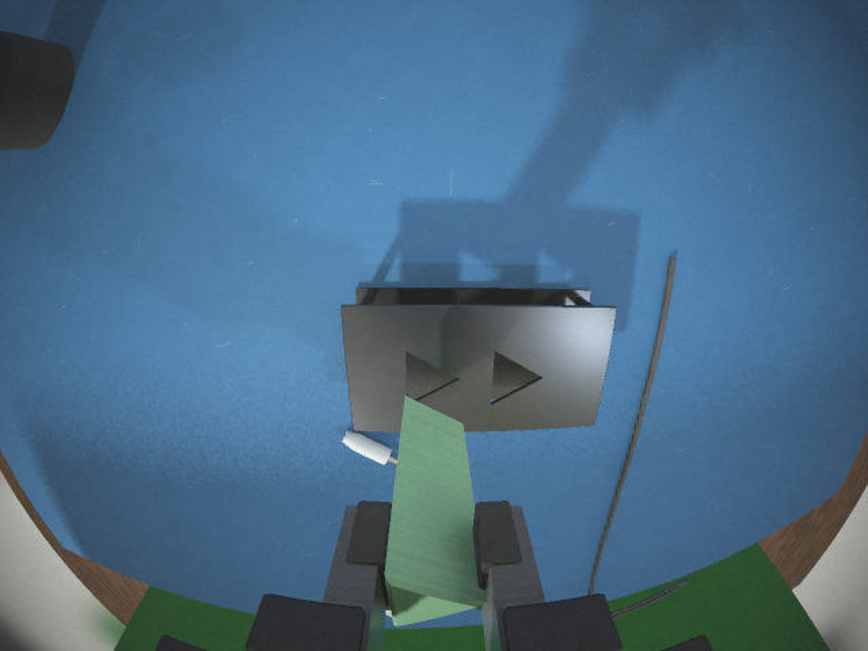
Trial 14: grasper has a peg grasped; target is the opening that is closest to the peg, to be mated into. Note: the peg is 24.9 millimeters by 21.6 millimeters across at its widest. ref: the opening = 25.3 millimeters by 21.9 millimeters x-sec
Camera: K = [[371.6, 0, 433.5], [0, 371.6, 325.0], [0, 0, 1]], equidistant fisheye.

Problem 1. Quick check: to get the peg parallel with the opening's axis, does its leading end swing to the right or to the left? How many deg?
Right, 1°

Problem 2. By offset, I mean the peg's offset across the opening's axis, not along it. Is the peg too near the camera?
No

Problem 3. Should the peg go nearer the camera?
Yes

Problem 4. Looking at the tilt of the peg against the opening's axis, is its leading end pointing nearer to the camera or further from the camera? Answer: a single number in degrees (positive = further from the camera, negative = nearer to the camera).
0
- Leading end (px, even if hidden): (425, 422)
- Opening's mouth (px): (424, 379)
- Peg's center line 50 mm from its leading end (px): (423, 520)
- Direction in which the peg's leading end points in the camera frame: [-0.01, -0.32, 0.95]
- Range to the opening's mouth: 15.2 cm
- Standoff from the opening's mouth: 16.0 mm
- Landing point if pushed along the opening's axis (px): (426, 401)
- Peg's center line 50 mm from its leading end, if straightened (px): (421, 520)
